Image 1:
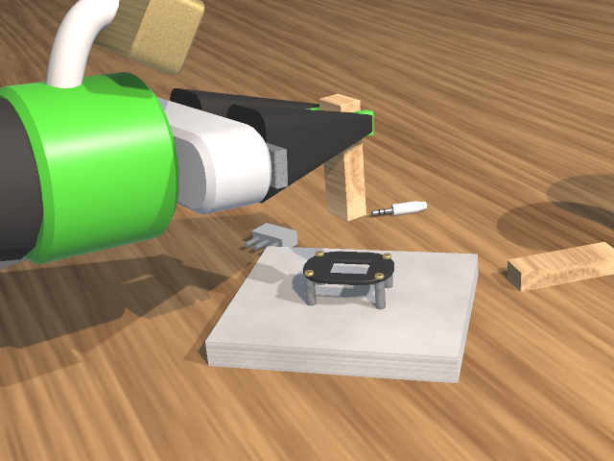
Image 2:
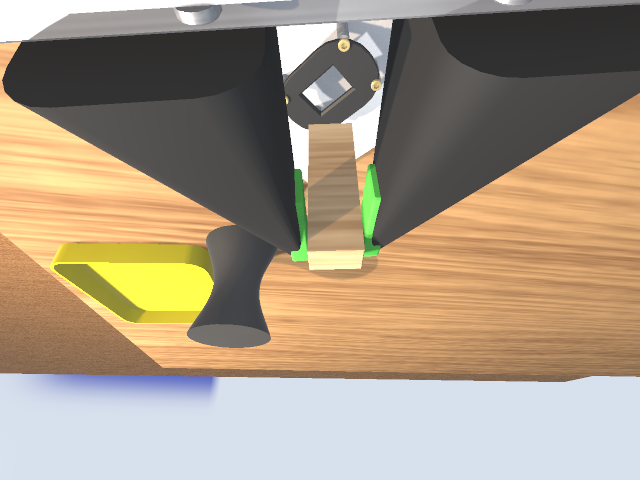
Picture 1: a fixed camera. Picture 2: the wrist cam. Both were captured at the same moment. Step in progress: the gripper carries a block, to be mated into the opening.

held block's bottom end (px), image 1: [346, 213]
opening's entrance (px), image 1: [349, 266]
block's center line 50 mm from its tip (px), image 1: [340, 119]
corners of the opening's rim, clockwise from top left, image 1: [334, 259], [370, 261], [365, 273], [328, 271]
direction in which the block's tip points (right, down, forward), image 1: [0.08, 0.91, 0.40]
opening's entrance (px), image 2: [326, 92]
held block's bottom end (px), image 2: [330, 135]
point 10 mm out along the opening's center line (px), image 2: [327, 105]
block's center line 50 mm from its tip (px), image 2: [334, 234]
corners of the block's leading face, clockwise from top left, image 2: [308, 123], [351, 122], [350, 145], [310, 146]
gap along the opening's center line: 2.9 cm
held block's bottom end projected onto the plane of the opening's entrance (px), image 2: [328, 93]
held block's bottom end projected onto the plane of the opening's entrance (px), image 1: [349, 265]
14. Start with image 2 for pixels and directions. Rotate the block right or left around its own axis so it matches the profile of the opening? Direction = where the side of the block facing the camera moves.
left
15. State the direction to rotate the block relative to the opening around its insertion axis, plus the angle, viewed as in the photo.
counterclockwise, 41°
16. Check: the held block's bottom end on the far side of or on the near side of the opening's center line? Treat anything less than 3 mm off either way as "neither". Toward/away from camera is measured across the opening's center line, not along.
neither
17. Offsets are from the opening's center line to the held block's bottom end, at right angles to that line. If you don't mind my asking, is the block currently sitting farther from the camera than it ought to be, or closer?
farther
